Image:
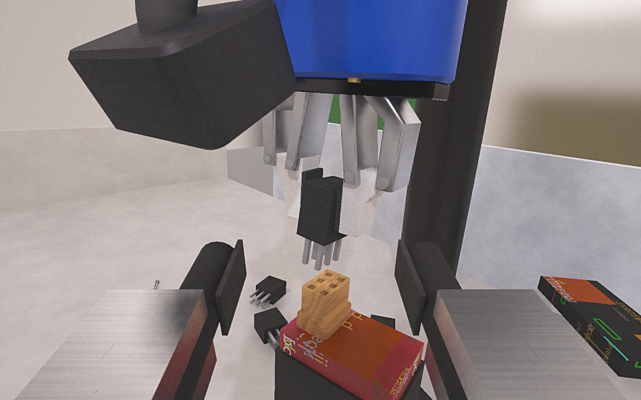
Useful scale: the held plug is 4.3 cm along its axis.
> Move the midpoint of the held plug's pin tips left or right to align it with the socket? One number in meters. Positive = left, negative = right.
-0.004
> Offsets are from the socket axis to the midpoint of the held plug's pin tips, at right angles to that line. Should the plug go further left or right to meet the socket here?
right
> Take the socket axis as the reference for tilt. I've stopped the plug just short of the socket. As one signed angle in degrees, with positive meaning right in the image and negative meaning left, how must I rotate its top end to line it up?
-5°
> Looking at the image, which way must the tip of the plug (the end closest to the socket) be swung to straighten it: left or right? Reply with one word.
right
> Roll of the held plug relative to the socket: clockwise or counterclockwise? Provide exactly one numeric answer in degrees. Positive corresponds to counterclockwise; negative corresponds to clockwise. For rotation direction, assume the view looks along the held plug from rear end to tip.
-1
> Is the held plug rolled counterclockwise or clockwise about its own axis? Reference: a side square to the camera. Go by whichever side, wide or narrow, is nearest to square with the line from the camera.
clockwise
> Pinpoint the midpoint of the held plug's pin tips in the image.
(320, 261)
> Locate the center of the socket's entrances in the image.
(326, 282)
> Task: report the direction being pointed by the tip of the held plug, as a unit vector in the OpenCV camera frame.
[-0.15, 0.95, 0.29]
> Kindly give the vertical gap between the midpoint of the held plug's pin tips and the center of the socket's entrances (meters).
0.013 m
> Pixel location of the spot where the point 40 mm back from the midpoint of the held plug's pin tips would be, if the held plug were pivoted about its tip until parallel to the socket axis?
(324, 187)
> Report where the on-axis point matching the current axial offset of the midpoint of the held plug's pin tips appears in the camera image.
(328, 260)
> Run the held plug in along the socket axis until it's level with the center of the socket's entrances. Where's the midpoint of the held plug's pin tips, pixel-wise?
(319, 283)
